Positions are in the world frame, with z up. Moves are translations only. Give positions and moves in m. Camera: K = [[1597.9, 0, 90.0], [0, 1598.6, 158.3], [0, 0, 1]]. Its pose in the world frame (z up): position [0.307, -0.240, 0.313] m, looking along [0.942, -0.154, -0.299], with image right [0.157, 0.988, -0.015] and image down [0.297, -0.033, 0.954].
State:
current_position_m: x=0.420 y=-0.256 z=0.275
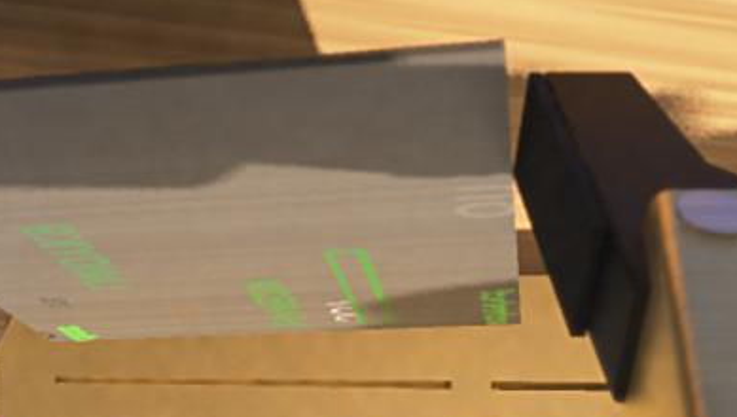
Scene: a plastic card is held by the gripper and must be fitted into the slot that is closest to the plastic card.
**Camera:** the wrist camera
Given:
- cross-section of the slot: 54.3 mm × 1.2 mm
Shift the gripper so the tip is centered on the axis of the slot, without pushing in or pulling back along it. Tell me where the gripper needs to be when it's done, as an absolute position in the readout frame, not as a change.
x=0.420 y=-0.256 z=0.275
